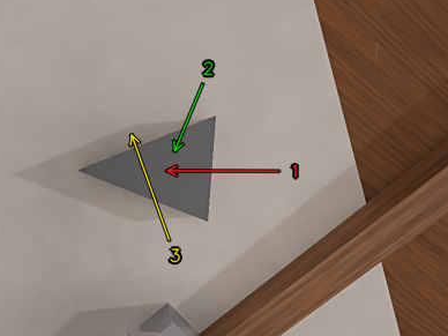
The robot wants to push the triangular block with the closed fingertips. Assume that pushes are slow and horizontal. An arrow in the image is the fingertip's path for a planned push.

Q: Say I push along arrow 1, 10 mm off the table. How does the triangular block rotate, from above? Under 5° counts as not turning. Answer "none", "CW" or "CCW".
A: none
